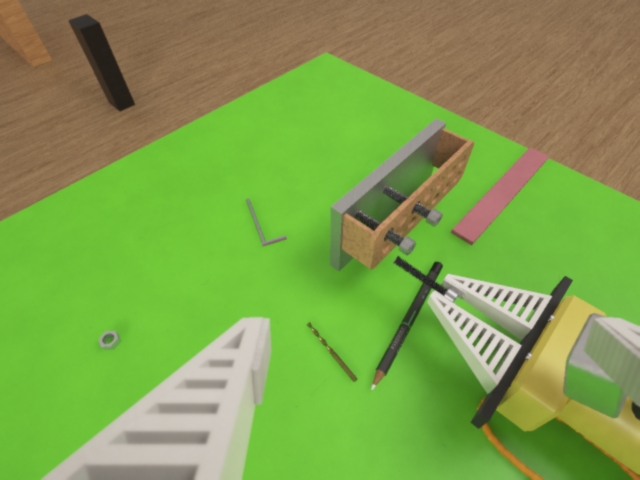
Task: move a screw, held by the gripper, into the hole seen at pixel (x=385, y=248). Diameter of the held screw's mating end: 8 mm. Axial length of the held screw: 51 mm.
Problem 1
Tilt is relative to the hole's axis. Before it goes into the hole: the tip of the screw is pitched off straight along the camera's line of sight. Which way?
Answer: Toward the lens
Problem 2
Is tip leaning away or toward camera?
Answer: toward
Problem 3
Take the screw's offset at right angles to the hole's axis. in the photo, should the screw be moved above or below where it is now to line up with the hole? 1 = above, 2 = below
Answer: 1
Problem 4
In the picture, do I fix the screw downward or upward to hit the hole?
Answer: Fix it upward in the picture.
